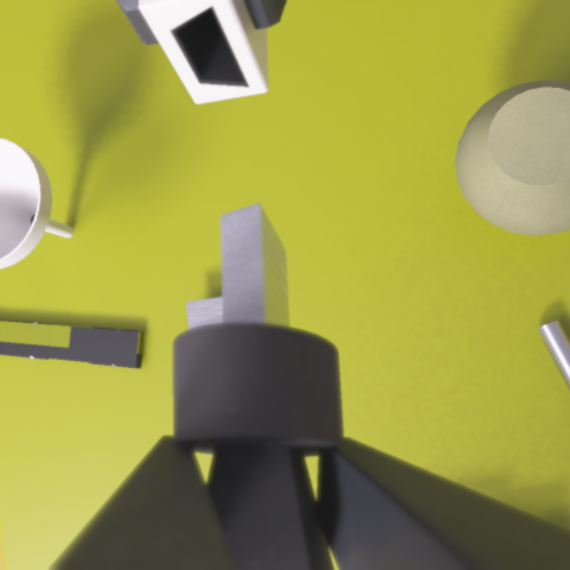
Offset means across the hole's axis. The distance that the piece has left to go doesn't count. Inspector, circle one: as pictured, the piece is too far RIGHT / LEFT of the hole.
Right

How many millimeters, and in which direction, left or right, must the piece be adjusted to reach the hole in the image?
6 mm, left

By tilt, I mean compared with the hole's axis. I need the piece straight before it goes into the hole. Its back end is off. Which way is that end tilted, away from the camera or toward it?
Away from the camera.

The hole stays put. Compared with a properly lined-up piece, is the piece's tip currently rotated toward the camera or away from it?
The tip is rotated 2.0° toward the camera.

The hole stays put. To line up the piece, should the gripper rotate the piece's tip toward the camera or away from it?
Rotate the tip 2.0° away from the camera.

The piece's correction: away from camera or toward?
Away from the camera.

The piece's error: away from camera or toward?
Toward the camera.

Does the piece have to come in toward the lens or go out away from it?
out
